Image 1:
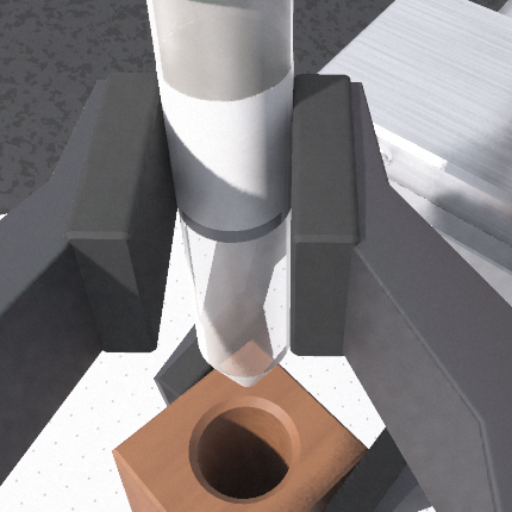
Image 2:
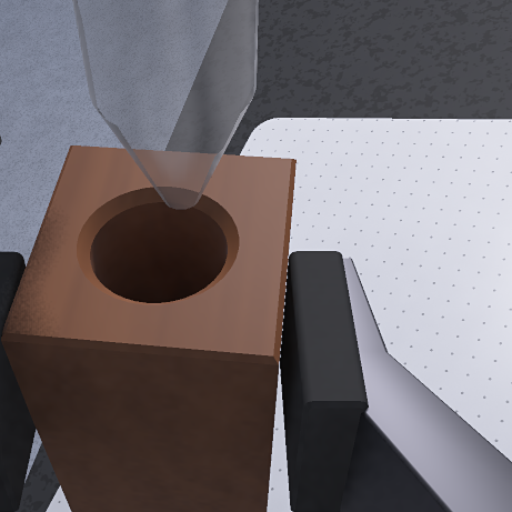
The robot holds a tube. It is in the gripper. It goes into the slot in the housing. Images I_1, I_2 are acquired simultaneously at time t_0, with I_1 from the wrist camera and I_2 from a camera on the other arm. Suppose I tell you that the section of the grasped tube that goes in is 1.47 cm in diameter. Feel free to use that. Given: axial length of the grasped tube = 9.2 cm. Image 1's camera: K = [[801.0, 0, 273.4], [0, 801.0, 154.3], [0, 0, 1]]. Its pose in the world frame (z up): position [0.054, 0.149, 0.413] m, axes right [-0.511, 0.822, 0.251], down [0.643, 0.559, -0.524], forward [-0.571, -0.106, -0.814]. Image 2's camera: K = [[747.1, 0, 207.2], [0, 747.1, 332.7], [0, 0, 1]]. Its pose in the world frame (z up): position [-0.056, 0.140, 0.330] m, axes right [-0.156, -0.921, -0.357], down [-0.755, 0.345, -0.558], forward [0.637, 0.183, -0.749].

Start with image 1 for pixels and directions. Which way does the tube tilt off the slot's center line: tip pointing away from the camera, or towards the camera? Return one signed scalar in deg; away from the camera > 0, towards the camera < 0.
1
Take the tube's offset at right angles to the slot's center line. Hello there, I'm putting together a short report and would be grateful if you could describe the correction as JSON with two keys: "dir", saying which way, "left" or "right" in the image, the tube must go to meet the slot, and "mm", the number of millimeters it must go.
{"dir": "left", "mm": 1.3}
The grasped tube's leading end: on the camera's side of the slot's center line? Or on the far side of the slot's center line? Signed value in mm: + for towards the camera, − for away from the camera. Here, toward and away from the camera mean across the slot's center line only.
-6.5
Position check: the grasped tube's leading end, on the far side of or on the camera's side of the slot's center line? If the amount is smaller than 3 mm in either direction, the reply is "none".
far side
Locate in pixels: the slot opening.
(244, 447)
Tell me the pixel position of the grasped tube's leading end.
(247, 377)
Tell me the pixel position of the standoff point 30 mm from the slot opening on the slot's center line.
(237, 355)
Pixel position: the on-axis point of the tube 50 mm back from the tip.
(233, 173)
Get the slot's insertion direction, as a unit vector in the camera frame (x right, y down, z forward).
[0.01, 0.71, 0.71]
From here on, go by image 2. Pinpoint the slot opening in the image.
(157, 241)
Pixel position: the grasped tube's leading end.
(181, 197)
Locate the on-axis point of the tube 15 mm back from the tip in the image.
(171, 64)
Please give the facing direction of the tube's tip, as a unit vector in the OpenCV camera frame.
[0.03, 0.61, 0.79]
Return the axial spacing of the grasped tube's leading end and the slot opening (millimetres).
12.1 mm
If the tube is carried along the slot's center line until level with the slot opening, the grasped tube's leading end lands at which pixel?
(187, 276)
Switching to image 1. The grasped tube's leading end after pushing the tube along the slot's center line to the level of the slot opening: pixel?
(249, 411)
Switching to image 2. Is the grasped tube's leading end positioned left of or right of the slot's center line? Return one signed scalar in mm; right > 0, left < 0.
3.1
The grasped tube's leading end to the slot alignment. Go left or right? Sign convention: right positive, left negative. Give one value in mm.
-3.1
